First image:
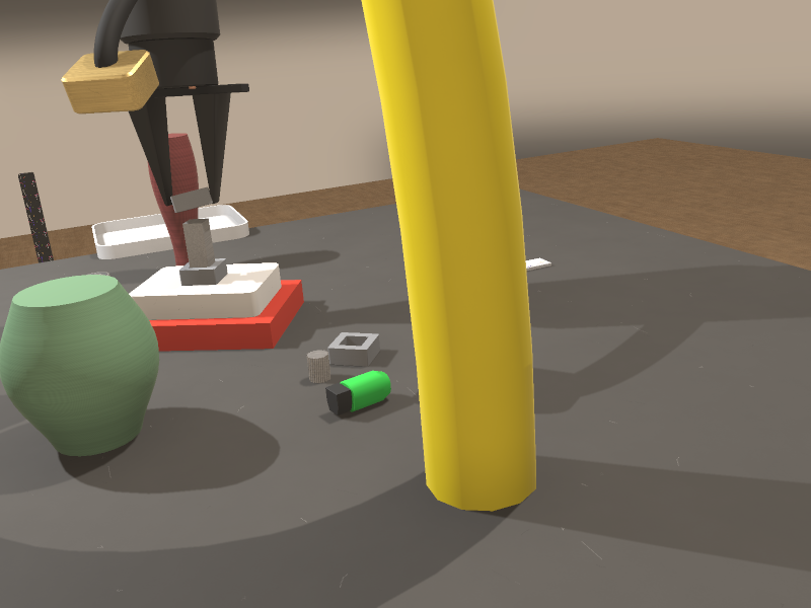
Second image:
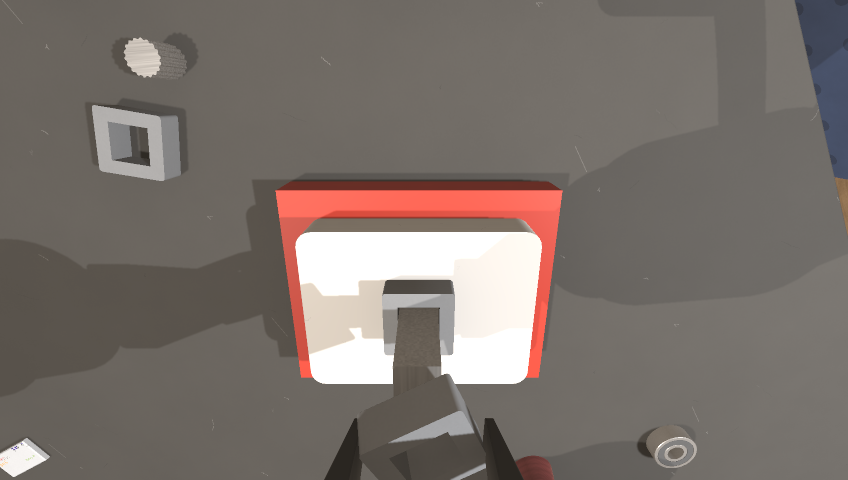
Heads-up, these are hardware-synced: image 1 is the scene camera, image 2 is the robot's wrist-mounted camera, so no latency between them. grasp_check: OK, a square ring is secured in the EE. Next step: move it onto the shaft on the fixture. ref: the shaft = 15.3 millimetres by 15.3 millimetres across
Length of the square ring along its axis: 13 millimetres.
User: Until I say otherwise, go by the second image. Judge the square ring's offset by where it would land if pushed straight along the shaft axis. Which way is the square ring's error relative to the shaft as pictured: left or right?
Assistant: Right
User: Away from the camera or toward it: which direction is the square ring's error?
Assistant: Away from the camera.
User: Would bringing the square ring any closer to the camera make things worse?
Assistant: No
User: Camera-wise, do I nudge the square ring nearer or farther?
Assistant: nearer
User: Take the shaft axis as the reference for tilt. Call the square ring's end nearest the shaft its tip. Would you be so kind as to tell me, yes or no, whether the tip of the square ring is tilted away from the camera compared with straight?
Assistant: No
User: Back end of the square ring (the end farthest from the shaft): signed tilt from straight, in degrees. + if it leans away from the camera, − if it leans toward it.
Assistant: 8°
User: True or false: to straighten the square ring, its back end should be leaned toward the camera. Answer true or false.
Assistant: true
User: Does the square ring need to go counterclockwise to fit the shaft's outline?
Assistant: No
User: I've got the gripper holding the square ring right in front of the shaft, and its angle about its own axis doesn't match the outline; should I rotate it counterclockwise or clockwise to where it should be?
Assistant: Rotate it 22° clockwise.
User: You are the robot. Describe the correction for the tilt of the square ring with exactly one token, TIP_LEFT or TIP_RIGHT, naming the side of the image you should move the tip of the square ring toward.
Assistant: TIP_RIGHT
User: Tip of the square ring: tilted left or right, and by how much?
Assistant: Left by 12°
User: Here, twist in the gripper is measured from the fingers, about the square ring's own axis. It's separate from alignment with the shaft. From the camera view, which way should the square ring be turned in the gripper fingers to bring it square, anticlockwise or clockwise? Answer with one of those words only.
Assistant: clockwise
